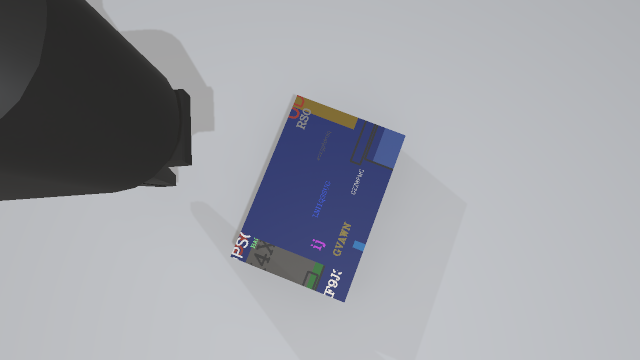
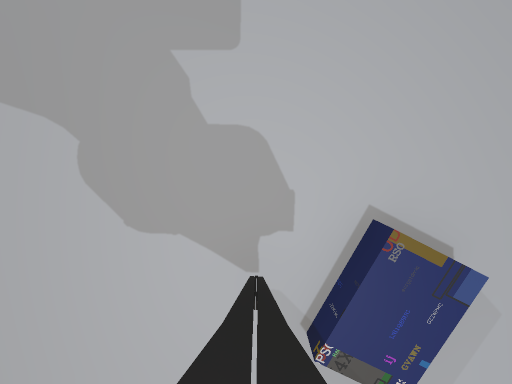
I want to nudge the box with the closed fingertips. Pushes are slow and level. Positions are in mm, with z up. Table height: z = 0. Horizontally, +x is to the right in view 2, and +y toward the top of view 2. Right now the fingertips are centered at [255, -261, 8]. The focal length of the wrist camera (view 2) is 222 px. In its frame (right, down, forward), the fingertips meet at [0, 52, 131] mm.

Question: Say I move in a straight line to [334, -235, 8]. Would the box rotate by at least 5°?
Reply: Yes
